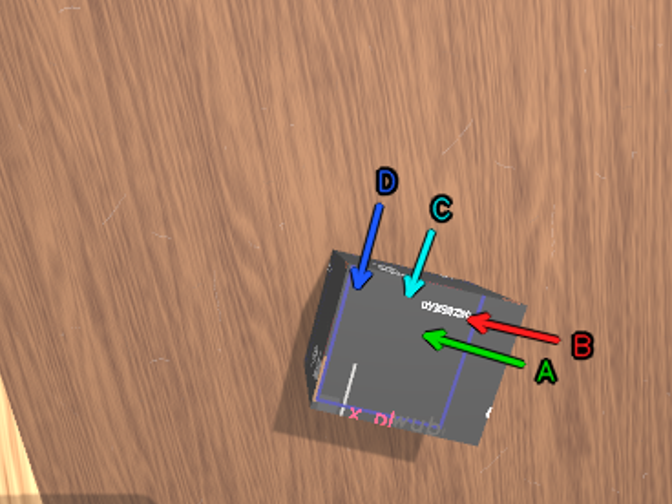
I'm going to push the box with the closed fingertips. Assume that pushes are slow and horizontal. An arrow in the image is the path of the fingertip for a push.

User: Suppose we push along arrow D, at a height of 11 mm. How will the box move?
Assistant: It slides, and turns counterclockwise by about 15° (seen from above).
